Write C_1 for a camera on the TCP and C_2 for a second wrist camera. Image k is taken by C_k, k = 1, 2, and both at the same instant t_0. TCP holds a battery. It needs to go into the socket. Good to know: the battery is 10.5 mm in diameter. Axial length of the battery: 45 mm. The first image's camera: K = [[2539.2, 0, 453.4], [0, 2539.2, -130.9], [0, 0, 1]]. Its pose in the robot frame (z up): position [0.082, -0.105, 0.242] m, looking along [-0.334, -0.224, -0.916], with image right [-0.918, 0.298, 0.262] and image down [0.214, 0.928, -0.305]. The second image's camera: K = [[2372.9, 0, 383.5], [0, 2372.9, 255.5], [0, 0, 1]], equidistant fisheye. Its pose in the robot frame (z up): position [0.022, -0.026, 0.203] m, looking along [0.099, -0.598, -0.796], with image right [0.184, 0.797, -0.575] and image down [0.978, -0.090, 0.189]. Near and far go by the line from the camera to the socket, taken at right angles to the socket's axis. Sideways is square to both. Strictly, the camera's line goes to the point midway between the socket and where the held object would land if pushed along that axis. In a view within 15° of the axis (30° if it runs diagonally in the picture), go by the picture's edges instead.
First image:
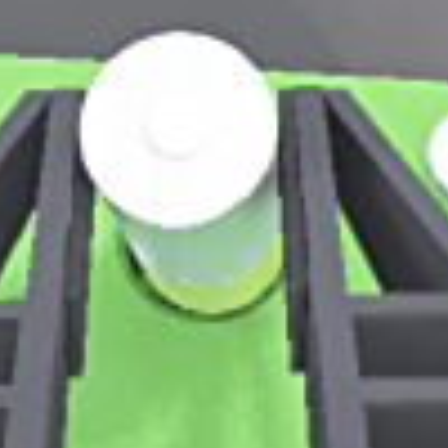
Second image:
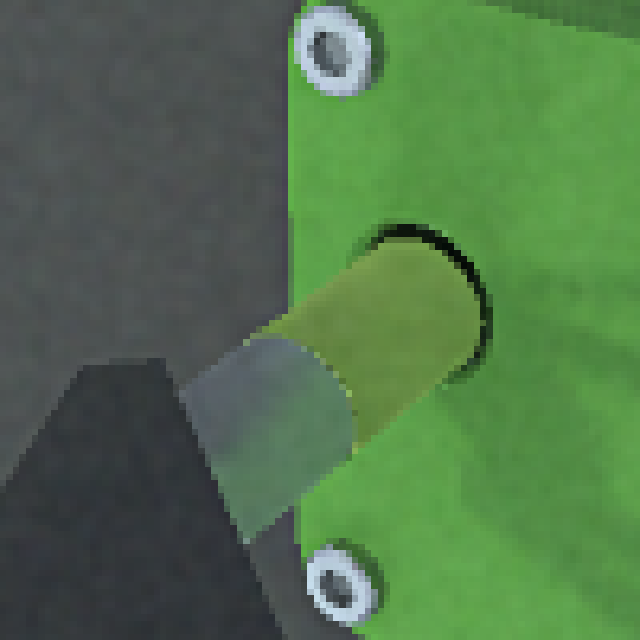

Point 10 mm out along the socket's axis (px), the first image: (206, 202)
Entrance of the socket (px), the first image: (207, 230)
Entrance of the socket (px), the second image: (418, 303)

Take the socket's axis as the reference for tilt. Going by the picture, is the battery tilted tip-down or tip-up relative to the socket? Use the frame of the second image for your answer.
tip-up

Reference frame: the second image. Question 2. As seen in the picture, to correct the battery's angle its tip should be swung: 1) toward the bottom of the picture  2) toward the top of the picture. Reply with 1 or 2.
1

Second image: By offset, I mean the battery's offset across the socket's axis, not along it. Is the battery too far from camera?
No
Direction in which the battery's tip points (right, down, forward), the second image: [0.54, -0.40, 0.74]
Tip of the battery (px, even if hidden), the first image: (212, 238)
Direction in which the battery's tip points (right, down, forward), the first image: [-0.05, 0.27, 0.96]
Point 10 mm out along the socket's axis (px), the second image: (335, 356)

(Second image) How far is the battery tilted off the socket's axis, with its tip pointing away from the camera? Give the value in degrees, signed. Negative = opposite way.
0.9

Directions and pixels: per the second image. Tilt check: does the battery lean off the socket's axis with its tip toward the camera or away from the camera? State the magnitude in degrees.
0.9° away
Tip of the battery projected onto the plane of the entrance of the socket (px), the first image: (212, 239)
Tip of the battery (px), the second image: (422, 302)
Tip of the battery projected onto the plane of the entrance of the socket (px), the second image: (425, 300)
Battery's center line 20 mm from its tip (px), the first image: (199, 195)
